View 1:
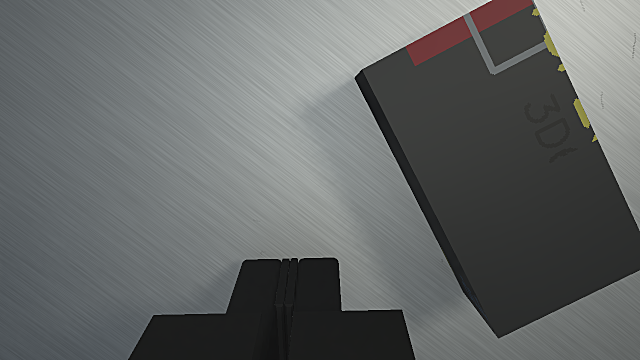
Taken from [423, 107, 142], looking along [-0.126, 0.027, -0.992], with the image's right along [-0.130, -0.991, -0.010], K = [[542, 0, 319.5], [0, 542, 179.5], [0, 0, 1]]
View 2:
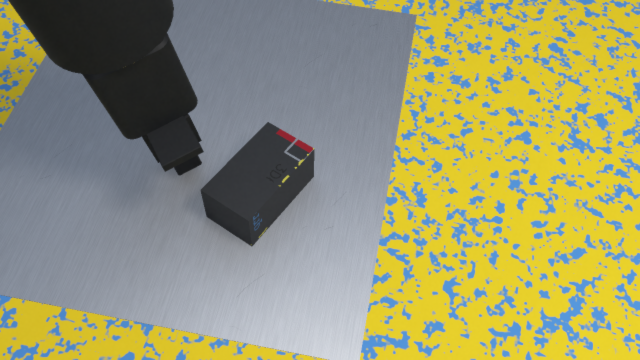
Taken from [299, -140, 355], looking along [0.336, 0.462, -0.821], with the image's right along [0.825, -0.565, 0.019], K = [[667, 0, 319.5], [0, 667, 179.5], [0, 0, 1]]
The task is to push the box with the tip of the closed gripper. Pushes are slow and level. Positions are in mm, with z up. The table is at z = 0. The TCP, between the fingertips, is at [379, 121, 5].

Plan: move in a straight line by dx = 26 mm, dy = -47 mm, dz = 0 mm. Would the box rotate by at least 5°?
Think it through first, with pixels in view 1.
The push goes from [291, 287] to [461, 164].
In view 1, it goes mostly right.
The center of mass is at [489, 161]. Projected to the push's height, it's at [478, 157].
The push's line passes through the center of mass.
Pushing right, through the center of mass, slides it with almost no turn.
Answer: No
